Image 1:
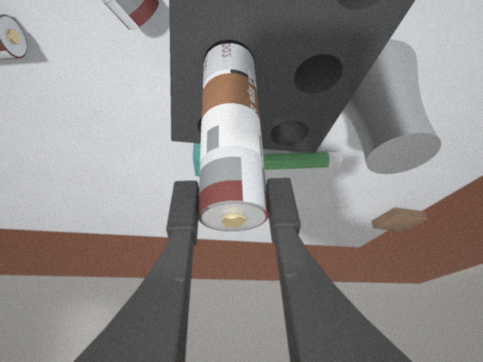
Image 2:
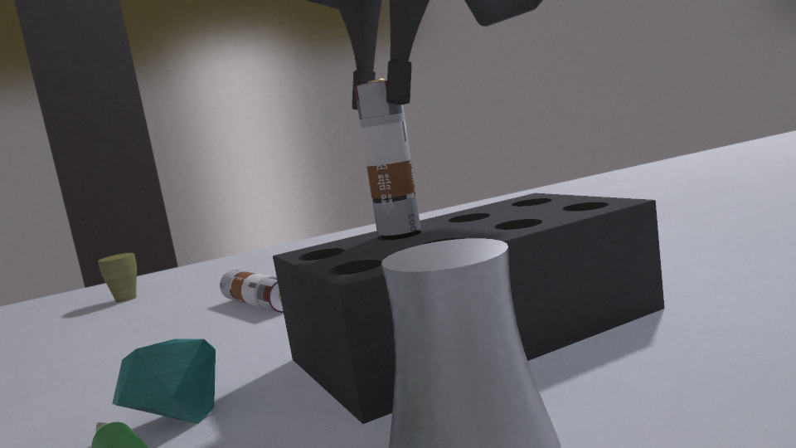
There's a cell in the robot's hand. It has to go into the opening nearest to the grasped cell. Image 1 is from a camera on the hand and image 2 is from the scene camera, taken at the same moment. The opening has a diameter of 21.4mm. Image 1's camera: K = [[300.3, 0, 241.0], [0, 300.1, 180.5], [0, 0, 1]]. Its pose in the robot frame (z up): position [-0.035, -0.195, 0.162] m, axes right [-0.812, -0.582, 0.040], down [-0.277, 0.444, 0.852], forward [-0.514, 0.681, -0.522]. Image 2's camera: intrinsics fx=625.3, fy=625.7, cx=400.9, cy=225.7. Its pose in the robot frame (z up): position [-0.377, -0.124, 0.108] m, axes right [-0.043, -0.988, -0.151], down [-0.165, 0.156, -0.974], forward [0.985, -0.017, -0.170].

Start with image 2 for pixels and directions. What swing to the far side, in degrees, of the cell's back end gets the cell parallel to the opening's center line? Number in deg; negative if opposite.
0
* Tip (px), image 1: [229, 65]
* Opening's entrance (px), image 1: [229, 63]
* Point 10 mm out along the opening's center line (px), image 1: [229, 79]
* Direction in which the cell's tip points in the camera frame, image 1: [-0.04, -0.85, 0.53]
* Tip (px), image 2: [399, 231]
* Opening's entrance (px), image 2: [399, 234]
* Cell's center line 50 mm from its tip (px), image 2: [383, 126]
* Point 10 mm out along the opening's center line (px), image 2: [396, 214]
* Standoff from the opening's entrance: 1.8 mm
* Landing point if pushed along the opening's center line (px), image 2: [399, 234]
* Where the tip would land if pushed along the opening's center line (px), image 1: [229, 62]
